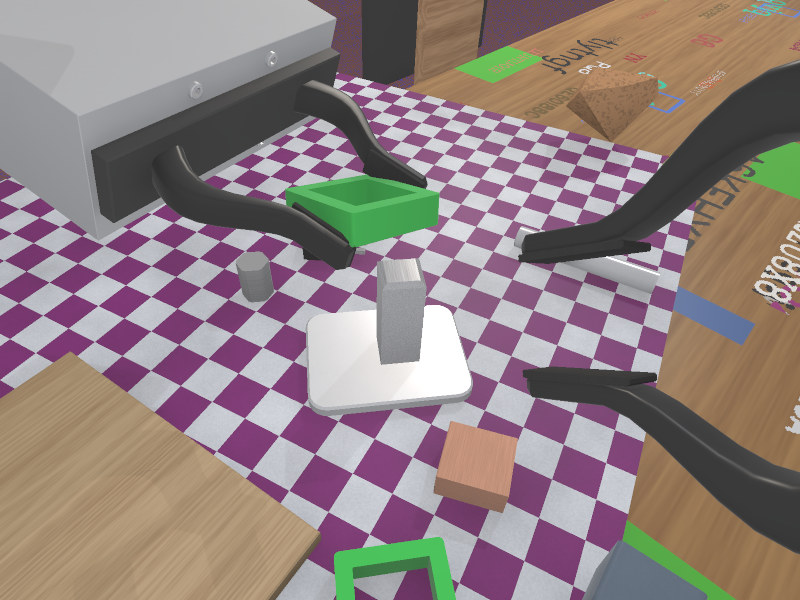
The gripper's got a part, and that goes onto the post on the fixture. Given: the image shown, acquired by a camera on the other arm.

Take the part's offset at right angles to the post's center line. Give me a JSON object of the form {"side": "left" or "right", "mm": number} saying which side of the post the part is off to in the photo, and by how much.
{"side": "left", "mm": 14.1}
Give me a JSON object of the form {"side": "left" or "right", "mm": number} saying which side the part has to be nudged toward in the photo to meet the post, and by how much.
{"side": "right", "mm": 14.1}
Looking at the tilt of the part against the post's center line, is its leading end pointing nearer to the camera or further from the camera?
nearer
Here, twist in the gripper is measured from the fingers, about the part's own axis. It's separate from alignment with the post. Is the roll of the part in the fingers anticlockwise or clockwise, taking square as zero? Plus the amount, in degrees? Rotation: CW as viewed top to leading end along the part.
clockwise, 17°
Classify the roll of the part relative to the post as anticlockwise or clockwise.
anticlockwise
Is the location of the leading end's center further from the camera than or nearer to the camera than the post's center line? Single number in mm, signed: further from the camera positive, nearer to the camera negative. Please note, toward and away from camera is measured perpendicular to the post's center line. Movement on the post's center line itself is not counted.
-11.7
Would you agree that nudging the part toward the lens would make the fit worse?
Yes
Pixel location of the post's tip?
(401, 270)
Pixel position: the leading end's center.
(362, 222)
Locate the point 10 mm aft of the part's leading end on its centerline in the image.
(362, 192)
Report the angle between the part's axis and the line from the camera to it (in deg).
73°
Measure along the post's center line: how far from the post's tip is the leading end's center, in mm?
30.7 mm
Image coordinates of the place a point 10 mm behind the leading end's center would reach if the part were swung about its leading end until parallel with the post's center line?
(362, 196)
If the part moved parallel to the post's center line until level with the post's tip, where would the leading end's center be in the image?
(363, 290)
